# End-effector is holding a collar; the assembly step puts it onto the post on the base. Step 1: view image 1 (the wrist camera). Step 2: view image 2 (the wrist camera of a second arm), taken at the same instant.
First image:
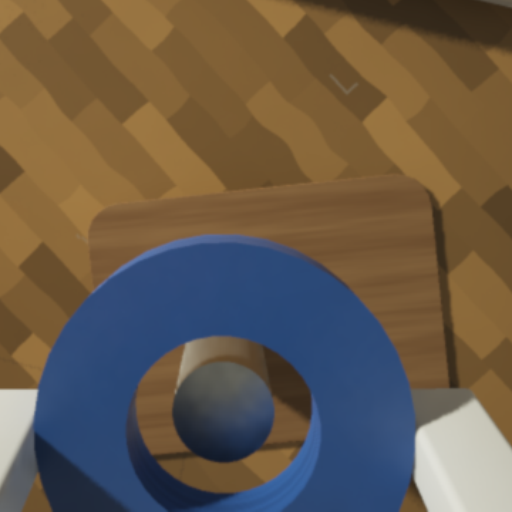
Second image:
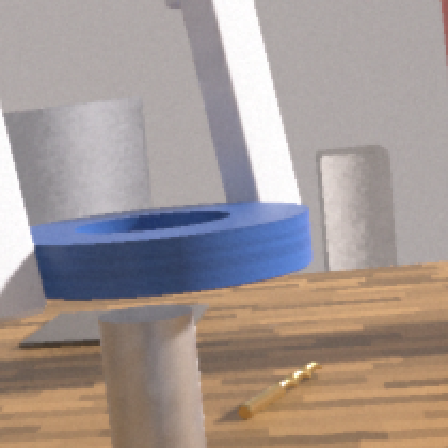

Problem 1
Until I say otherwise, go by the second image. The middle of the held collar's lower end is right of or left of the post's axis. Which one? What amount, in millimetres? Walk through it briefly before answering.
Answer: Leading end at [156, 272], post at [145, 313]
Gap along the axis ≈ 8.5 mm
Pushed straight on, it lands at [160, 315]
Its miss has a component of 15.5 px right
Scale that way ≈ 5.07 px/mm
Offset = 15.5 / 5.07 = 3.1 mm
Answer: right, 3.1 mm
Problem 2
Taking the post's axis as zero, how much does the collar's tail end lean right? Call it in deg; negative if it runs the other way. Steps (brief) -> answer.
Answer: Leading end at [156, 272]
10 mm back along its center line: [151, 222]
If it were straight, that would be at [151, 222]
The difference has a component of 0.3 px right
At about 5.17 px/mm, that's 0.3 / 5.17 = 0.1 mm
Its tail end leans asin(0.1 / 10) = 1° that way, so its leading end points left
Answer: 1
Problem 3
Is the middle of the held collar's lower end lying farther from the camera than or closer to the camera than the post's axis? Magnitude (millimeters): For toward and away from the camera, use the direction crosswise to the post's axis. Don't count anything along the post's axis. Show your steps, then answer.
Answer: The second image: leading end at [156, 272], post at [145, 313]
The first image: leading end at [223, 406], post at [223, 412]
Let g be the gap along the axis, d the offset away from the second image's camera, and s the offset to the right in the second image
s ≈ 3.1 mm
In the second image it looks 7.8 mm out along the axis: 0.98 g + 0.18 d = 7.8
In the first image it looks 0.1 mm across the axis (right is positive): -0.67 d - 0.75 s = 0.1
Solving: g = 8.6 mm, d = -3.6 mm
Answer: closer, 3.6 mm
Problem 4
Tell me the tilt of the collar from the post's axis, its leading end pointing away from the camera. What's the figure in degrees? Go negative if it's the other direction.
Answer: 0
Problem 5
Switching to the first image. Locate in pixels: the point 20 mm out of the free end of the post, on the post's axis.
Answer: [222, 466]
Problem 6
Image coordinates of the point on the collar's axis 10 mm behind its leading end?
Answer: [222, 432]
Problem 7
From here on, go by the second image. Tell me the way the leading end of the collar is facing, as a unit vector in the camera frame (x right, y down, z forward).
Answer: [0.12, 0.98, 0.14]
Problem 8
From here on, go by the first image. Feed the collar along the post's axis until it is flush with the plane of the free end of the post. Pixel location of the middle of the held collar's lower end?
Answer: [223, 387]
